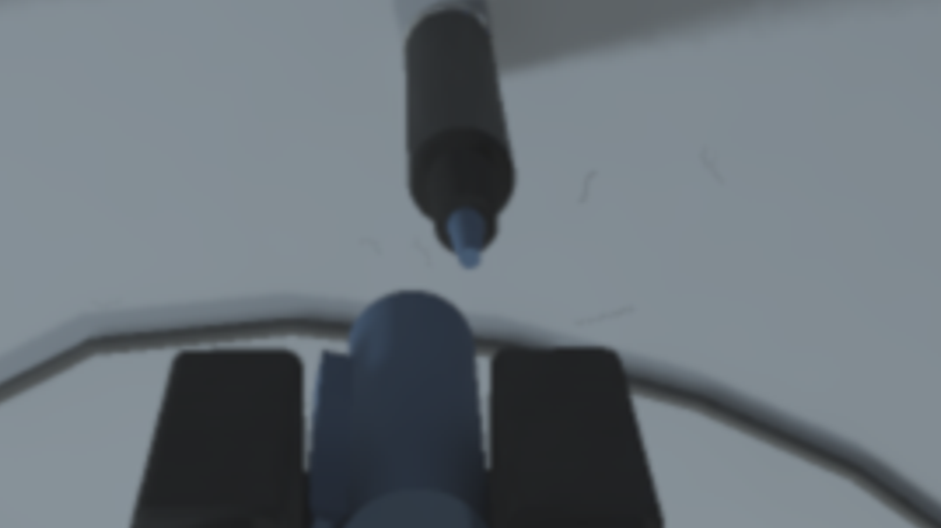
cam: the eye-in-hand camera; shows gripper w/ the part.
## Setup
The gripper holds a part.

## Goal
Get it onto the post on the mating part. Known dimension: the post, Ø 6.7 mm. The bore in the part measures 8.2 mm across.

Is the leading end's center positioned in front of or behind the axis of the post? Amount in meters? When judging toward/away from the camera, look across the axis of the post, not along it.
0.000 m
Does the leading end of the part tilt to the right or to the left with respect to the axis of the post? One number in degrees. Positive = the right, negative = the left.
0
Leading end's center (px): (411,347)
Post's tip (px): (469,258)
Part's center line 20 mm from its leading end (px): (414,459)
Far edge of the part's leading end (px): (415,404)
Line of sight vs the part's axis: 23 degrees
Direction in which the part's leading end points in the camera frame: [0.00, -0.34, 0.94]
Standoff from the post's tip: 0.019 m
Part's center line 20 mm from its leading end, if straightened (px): (414,459)
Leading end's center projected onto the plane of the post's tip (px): (409,263)
